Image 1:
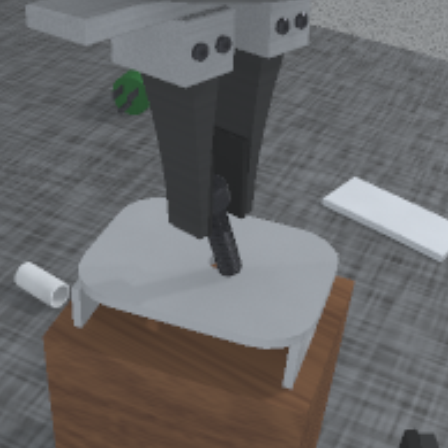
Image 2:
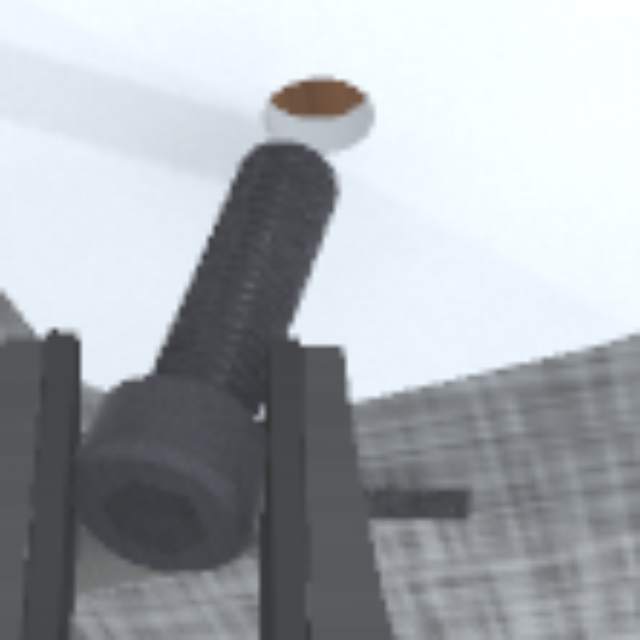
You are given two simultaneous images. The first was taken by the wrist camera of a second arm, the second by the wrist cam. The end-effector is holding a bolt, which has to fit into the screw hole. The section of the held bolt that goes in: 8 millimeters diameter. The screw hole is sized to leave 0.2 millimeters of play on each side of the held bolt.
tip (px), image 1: [230, 268]
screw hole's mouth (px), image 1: [221, 261]
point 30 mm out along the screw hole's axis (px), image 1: [228, 183]
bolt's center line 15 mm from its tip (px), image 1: [220, 234]
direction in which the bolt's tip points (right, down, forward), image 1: [0.23, 0.65, 0.73]
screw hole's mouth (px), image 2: [318, 117]
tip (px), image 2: [290, 178]
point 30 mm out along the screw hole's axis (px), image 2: [331, 460]
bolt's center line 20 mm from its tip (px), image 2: [218, 360]
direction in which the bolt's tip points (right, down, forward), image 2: [0.26, -0.60, 0.76]
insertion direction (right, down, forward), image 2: [-0.01, -0.73, 0.68]
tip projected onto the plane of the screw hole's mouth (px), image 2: [290, 166]
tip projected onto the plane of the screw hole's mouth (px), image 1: [230, 271]
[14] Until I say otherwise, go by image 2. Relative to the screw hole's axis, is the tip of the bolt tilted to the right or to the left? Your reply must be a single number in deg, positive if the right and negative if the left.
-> 15
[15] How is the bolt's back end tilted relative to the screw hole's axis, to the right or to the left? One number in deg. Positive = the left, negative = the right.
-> 15
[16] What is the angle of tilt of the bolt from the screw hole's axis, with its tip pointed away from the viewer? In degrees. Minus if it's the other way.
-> 10
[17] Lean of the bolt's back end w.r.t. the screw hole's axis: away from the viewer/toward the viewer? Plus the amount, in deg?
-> 10° toward
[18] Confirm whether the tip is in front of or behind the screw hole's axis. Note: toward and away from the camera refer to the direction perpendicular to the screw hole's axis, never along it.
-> behind
